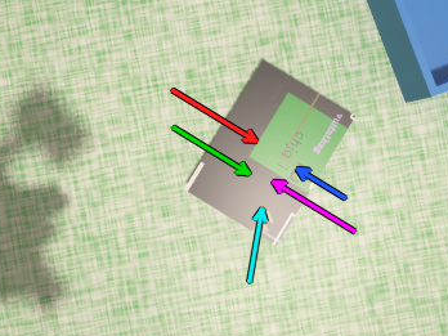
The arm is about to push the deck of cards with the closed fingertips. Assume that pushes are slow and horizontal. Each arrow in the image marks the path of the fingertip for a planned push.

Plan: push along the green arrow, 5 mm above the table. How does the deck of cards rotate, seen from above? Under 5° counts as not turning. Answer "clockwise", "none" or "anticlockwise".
anticlockwise
